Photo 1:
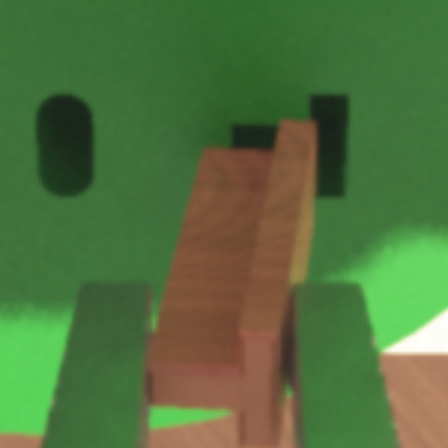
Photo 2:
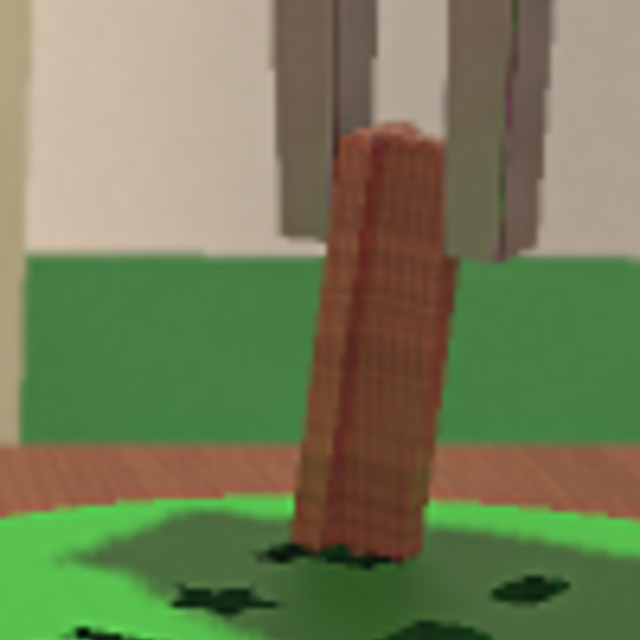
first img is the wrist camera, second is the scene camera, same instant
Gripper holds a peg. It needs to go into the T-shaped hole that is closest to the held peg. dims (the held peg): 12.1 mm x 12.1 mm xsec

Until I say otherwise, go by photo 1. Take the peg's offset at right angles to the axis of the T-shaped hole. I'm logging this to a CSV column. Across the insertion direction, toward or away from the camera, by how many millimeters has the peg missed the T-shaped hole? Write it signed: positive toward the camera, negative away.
-2
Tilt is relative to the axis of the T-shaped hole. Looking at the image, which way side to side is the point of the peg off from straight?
Right
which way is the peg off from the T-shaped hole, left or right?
left
